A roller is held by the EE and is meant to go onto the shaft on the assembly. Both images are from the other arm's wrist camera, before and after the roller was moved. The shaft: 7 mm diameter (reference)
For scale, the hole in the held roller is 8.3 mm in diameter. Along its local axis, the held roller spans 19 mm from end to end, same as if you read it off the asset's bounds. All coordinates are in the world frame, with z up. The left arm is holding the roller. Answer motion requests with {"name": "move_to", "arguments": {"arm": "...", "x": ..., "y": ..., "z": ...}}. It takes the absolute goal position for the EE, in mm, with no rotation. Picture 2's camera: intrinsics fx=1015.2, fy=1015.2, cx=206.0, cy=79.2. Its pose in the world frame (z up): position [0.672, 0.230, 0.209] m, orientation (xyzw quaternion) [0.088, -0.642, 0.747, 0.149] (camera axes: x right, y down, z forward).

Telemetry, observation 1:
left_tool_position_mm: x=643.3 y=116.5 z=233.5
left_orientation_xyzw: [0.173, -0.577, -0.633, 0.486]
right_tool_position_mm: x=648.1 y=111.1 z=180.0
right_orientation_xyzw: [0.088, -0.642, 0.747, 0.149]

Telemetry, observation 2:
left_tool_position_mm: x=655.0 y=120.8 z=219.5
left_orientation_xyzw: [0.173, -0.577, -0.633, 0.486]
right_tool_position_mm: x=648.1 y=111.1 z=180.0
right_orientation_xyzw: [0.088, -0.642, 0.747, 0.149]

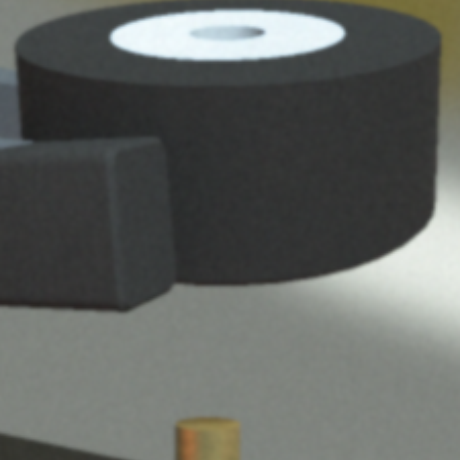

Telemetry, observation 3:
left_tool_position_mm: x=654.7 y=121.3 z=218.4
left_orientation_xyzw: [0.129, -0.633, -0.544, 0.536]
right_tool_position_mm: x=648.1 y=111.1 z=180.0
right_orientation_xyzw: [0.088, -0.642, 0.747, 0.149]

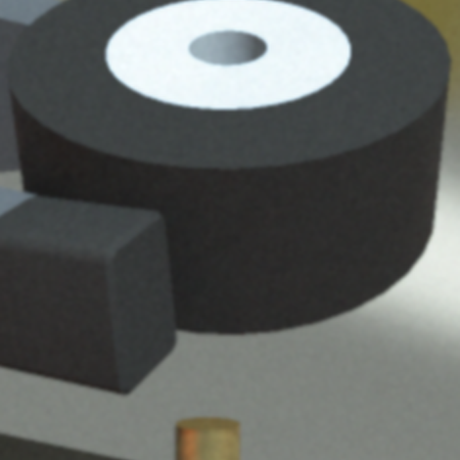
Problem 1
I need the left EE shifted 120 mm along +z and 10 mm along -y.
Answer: {"name": "move_to", "arguments": {"arm": "left", "x": 654.7, "y": 111.3, "z": 338.4}}
